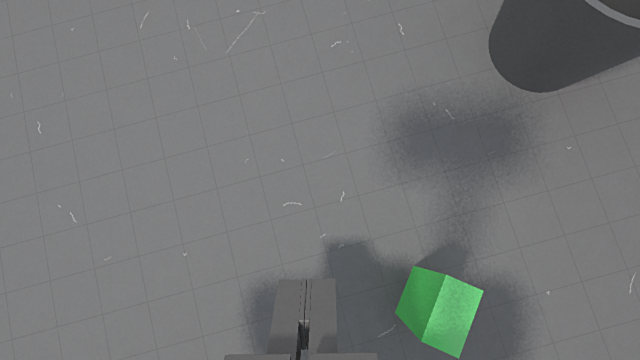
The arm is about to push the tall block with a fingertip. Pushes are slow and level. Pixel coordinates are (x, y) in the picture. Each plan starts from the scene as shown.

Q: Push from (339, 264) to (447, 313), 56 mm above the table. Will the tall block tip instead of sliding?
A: Yes

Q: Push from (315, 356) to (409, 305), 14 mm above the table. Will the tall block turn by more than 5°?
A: Yes

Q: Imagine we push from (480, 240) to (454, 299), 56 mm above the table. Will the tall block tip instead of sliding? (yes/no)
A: yes

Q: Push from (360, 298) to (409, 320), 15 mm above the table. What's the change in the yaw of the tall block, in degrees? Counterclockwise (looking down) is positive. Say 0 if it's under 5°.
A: 49
